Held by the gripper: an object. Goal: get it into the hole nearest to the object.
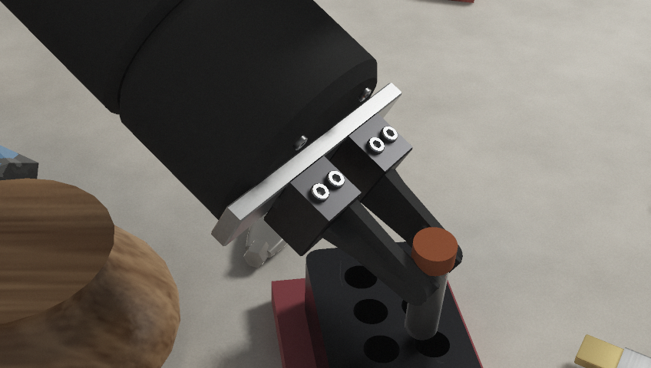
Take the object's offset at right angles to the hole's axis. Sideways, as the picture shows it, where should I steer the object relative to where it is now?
Further right
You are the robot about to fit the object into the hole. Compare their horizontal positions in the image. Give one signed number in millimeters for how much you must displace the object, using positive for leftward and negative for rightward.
-4.5 mm
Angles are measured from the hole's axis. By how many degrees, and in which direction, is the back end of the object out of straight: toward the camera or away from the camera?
8.1°, toward the camera
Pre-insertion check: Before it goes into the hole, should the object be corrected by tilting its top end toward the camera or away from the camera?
Its top end should be tilted 8.1° away from the camera.
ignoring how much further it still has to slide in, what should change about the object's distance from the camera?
make it closer
